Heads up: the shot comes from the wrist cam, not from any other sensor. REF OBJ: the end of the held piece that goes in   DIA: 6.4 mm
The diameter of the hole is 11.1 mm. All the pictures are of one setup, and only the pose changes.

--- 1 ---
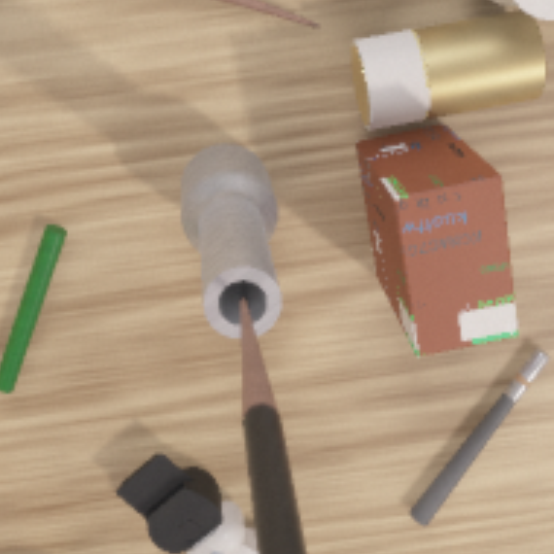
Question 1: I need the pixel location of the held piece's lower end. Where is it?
[243, 301]
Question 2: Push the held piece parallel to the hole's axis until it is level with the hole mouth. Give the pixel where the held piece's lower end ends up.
[242, 297]
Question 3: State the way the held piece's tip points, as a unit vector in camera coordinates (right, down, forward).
[-0.06, -0.33, 0.94]

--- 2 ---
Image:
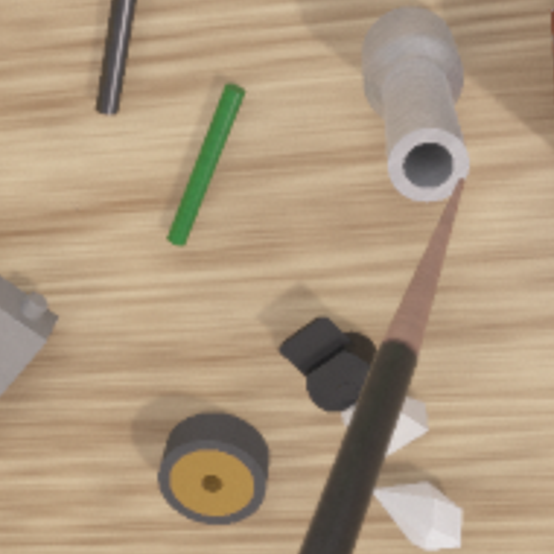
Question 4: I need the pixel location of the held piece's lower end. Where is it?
[461, 180]
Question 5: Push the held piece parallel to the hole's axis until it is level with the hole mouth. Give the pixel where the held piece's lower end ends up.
[452, 141]
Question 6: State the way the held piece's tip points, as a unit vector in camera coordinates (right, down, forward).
[0.37, -0.59, 0.72]

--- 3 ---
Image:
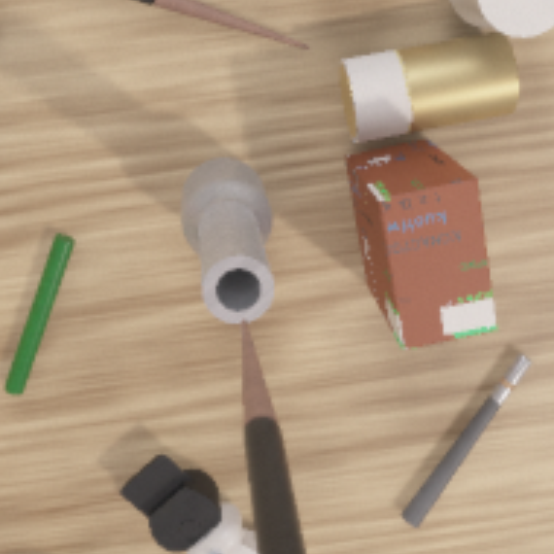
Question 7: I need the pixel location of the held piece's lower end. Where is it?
[243, 322]
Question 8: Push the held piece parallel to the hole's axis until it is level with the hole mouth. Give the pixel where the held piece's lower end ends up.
[238, 289]
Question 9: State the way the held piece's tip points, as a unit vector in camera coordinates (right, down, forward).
[-0.06, -0.29, 0.96]
